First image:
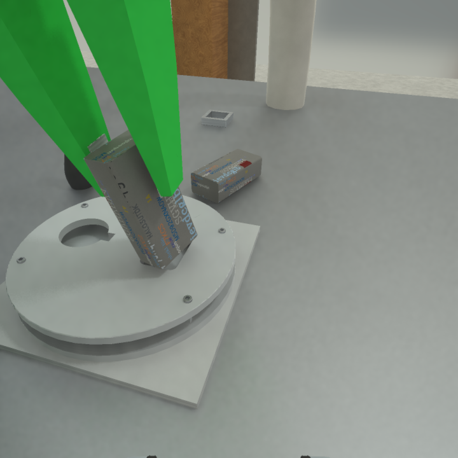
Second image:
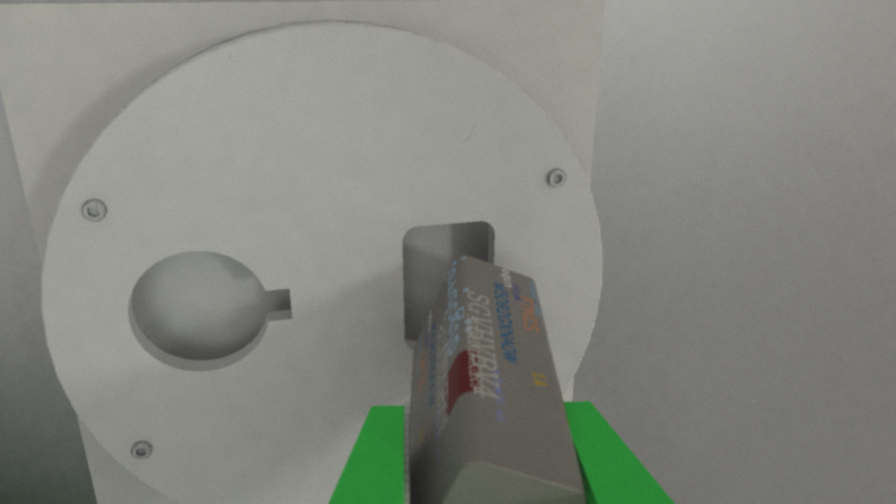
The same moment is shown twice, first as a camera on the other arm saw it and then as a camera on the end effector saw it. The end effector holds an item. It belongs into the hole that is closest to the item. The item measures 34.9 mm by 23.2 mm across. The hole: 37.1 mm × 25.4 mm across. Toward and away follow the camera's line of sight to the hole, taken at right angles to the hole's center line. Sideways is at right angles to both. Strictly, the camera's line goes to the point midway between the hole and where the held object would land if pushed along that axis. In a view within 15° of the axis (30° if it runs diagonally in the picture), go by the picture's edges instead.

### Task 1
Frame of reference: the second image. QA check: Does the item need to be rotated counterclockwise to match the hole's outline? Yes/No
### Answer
Yes

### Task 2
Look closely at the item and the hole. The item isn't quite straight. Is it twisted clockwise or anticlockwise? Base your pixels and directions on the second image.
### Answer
clockwise

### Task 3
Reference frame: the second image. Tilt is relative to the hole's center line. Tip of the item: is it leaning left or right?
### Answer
Right.

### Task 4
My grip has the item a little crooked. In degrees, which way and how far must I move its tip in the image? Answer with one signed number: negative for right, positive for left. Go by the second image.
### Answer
15°

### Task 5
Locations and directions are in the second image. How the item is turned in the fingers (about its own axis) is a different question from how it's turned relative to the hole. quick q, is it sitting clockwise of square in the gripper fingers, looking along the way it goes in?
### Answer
yes

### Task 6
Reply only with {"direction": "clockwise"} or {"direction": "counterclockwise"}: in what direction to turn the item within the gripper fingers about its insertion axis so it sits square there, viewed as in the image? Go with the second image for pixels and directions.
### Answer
{"direction": "counterclockwise"}

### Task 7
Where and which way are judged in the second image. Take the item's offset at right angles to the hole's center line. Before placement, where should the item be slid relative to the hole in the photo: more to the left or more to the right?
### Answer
It should be slid more to the left.

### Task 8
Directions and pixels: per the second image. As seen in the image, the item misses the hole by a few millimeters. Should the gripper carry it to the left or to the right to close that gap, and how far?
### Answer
To the left, 1.1 mm

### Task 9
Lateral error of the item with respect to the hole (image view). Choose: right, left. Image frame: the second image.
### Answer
Right

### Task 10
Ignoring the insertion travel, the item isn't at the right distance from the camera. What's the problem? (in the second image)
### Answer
It's too far from the camera.
